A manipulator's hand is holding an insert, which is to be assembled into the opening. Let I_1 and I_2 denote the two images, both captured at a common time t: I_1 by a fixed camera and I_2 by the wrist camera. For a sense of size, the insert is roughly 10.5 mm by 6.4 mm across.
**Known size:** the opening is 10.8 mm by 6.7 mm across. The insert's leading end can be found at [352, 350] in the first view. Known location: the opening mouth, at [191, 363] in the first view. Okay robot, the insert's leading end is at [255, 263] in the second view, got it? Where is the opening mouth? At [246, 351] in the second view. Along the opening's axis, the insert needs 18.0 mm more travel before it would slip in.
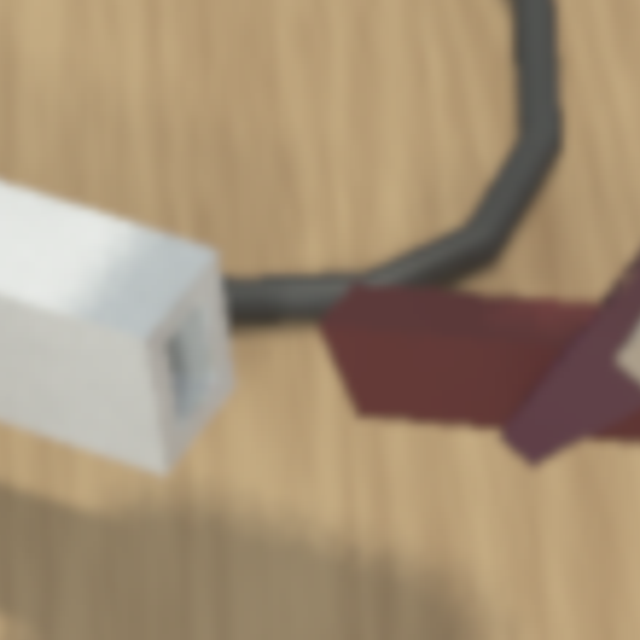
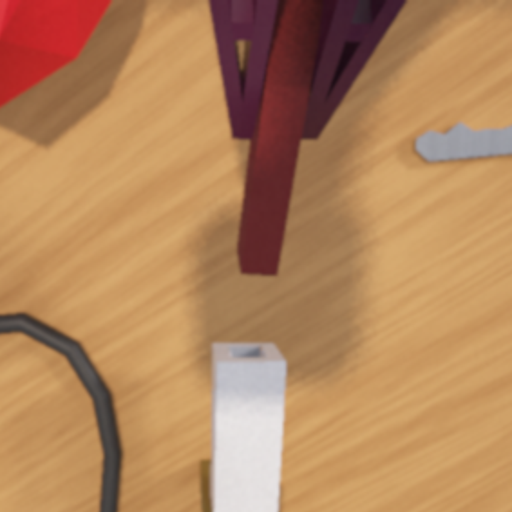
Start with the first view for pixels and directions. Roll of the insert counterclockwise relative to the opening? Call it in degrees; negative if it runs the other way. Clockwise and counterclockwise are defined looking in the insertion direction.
0
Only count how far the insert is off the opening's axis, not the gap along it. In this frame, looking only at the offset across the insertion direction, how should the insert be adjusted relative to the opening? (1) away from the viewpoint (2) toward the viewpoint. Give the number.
1
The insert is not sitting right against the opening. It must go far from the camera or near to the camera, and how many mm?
Far from the camera, by 6.5 mm.
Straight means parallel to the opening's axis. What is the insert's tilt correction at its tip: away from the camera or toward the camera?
The tip needs 17° toward the camera.
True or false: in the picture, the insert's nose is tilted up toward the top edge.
False
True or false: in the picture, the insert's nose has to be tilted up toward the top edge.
True
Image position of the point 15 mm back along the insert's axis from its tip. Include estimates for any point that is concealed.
[482, 361]
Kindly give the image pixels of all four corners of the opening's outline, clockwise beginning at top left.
[202, 298], [214, 383], [179, 428], [166, 343]
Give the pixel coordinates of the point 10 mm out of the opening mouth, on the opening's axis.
[284, 394]
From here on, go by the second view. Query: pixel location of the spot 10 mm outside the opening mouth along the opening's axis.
[248, 302]
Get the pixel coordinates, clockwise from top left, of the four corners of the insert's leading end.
[236, 250], [270, 253], [277, 277], [240, 274]
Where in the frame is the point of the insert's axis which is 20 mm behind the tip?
[273, 141]
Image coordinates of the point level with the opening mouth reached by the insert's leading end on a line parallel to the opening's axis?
[252, 361]
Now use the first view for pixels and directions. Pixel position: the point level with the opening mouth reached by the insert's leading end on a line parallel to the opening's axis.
[180, 295]
